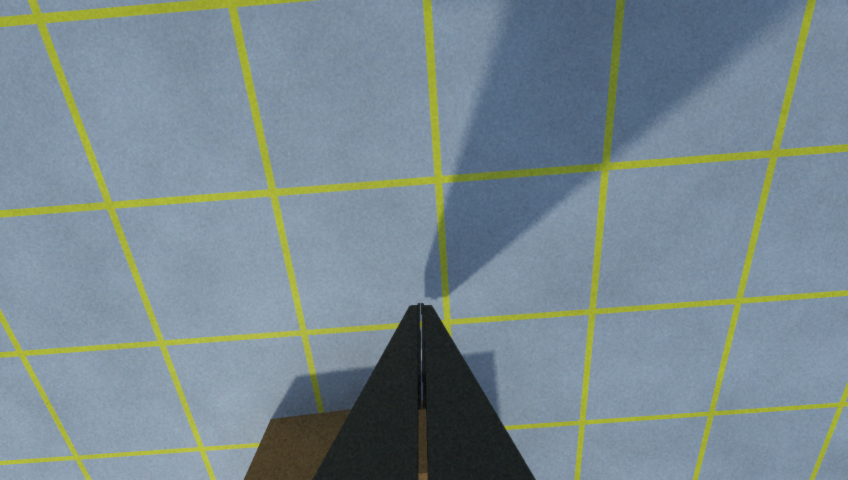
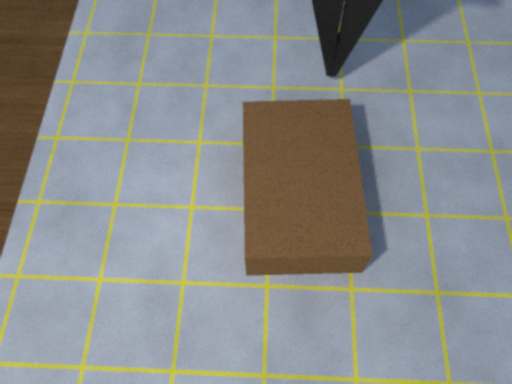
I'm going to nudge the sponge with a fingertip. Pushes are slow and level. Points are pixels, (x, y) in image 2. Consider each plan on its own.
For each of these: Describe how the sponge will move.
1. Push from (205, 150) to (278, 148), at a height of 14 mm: It slides, and turns clockwise by about 20° (seen from above).
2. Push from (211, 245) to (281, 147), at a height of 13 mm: It slides, and turns clockwise by about 20° (seen from above).
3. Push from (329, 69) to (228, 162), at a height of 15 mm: It slides, and turns counterclockwise by about 35° (seen from above).
